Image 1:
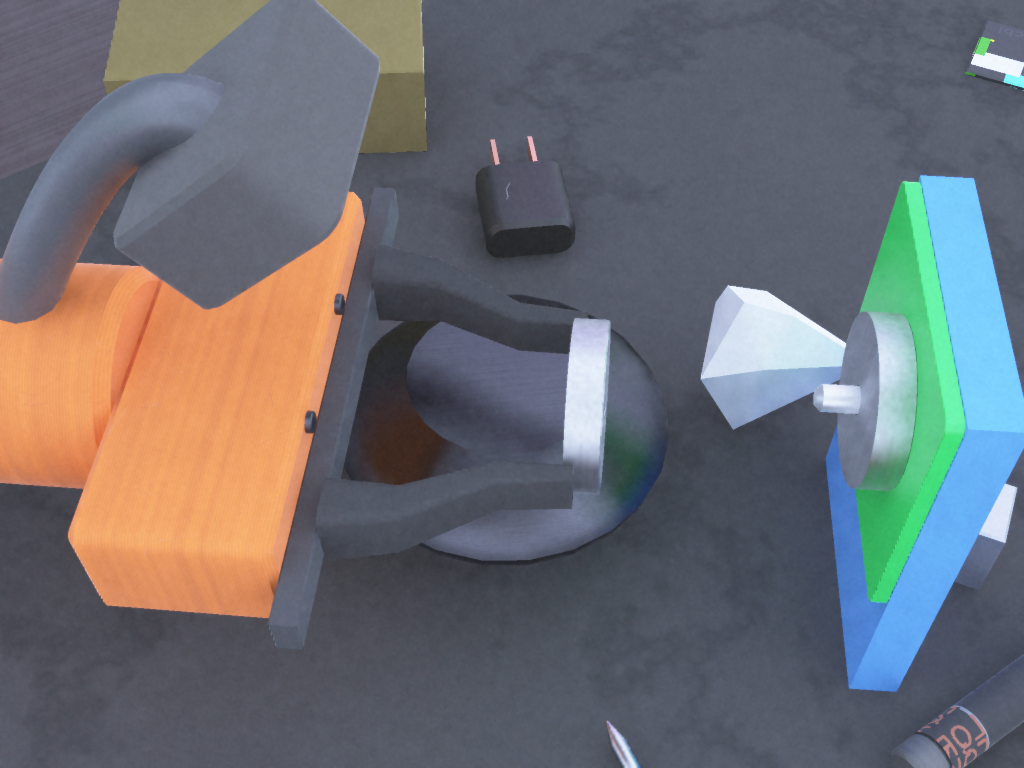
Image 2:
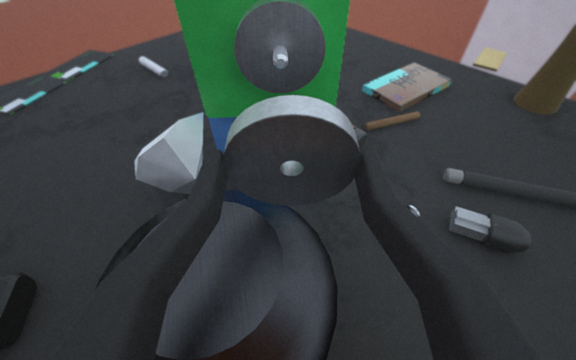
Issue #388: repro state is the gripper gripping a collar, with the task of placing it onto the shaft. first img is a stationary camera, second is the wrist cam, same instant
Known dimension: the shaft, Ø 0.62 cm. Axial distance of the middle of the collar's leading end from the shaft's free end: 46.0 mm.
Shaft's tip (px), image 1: (814, 397)
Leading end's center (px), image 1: (605, 407)
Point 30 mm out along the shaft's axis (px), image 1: (679, 389)
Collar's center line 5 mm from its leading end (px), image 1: (583, 406)
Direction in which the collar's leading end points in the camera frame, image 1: [0.99, 0.06, -0.09]
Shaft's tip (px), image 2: (280, 63)
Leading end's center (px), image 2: (291, 149)
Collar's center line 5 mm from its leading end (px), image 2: (291, 161)
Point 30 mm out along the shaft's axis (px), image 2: (283, 104)
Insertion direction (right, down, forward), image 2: [-0.04, -0.73, 0.68]
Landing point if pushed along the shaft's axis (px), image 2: (285, 75)
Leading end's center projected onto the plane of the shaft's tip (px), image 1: (810, 420)
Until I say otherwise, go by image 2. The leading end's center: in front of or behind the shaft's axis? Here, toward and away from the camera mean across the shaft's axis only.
Behind
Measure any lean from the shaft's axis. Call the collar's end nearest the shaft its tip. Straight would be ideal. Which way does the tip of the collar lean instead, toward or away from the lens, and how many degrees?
Toward the lens, 3°
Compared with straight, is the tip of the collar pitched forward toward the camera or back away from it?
The tip is pitched forward toward the camera.
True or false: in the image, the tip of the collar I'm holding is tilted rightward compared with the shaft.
True
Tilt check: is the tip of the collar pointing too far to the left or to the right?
right
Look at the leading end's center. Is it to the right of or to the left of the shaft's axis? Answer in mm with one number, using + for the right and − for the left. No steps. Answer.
1.7
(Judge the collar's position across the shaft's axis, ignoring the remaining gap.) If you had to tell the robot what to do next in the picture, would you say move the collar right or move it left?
I'd say move it left.
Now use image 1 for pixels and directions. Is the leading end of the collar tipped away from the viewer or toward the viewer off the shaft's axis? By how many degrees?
3° toward
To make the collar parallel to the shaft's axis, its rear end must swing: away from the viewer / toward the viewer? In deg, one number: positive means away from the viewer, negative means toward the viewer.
-3
